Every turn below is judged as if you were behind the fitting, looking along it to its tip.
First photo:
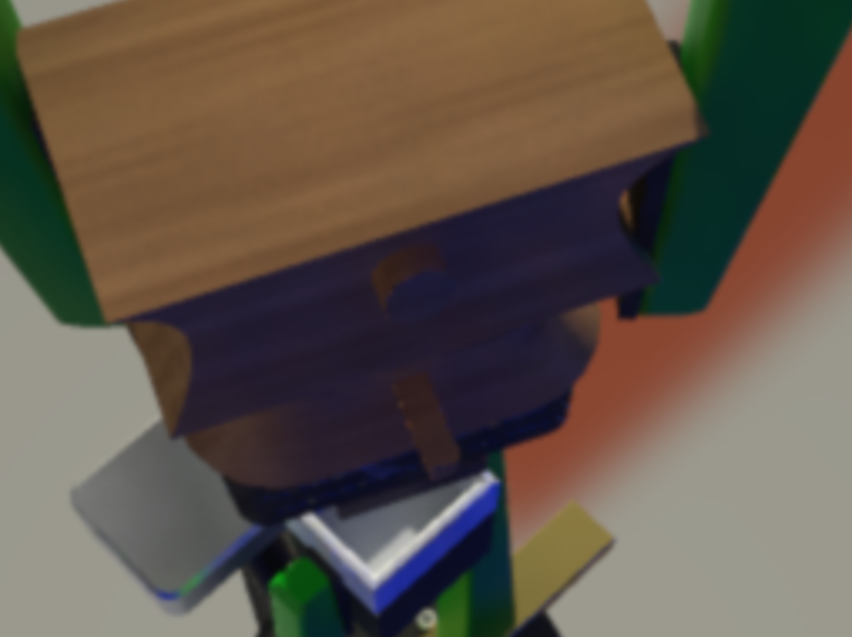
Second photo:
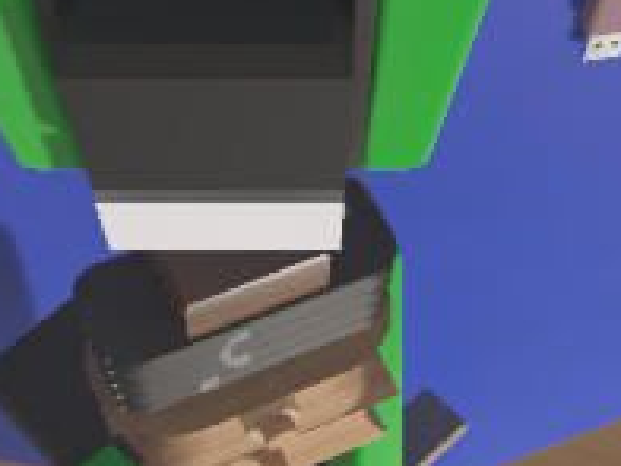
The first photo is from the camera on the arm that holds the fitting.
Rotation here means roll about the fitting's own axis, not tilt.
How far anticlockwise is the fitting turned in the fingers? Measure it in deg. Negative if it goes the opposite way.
19
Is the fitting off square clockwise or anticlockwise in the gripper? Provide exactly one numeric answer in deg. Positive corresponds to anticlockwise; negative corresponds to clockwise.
19
